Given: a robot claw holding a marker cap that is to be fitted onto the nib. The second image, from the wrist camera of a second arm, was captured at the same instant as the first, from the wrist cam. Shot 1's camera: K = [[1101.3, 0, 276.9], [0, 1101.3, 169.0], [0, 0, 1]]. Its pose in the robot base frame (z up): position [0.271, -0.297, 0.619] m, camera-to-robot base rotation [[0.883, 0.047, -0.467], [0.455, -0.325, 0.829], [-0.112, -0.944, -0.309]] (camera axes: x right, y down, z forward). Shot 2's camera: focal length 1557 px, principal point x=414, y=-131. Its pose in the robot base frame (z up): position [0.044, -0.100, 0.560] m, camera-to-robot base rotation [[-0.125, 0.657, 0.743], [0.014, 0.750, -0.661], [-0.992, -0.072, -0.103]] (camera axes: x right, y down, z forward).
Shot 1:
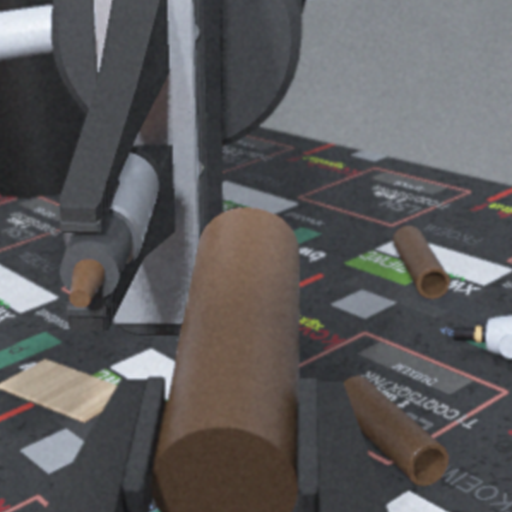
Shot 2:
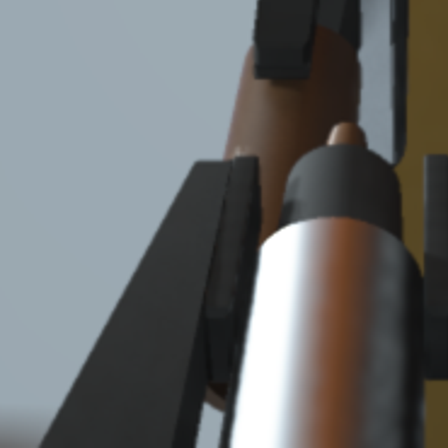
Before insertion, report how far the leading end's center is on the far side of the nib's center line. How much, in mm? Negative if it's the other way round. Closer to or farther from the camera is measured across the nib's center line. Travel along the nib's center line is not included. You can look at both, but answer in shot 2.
28

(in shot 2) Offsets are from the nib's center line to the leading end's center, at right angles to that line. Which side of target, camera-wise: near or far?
Far.

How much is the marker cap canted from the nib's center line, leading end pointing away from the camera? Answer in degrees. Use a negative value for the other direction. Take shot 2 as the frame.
0
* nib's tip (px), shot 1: x=79, y=298
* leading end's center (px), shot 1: x=248, y=253
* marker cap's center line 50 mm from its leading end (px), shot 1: x=227, y=458
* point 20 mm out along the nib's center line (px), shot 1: x=53, y=368
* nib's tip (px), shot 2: x=348, y=137
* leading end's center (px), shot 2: x=260, y=362
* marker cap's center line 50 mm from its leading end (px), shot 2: x=299, y=95
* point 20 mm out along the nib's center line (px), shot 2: x=357, y=30
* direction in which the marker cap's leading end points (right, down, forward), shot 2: [-0.01, 0.39, -0.92]
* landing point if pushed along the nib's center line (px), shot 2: x=259, y=375
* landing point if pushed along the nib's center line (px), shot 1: x=249, y=247
